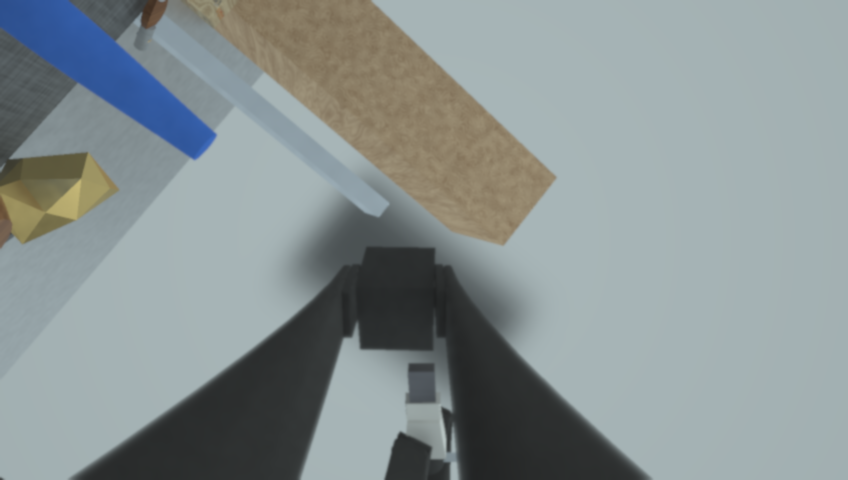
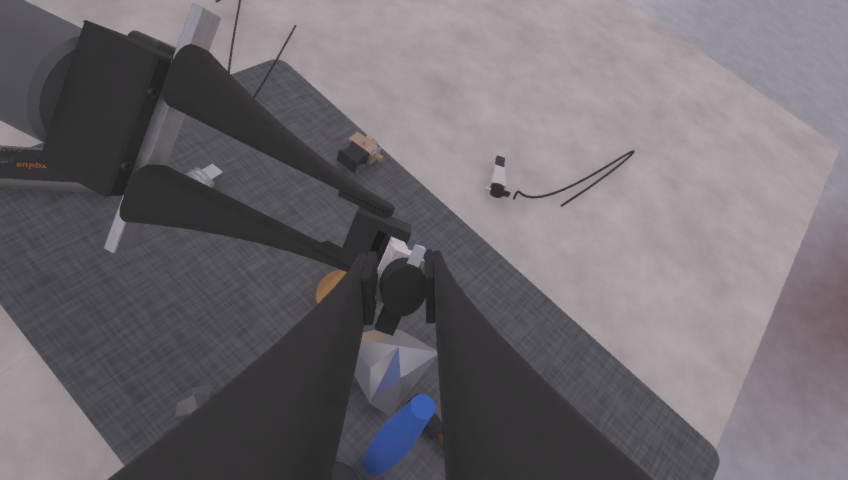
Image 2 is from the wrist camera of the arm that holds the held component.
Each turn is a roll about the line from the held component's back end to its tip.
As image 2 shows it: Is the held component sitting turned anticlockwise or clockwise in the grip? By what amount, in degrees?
25 deg clockwise
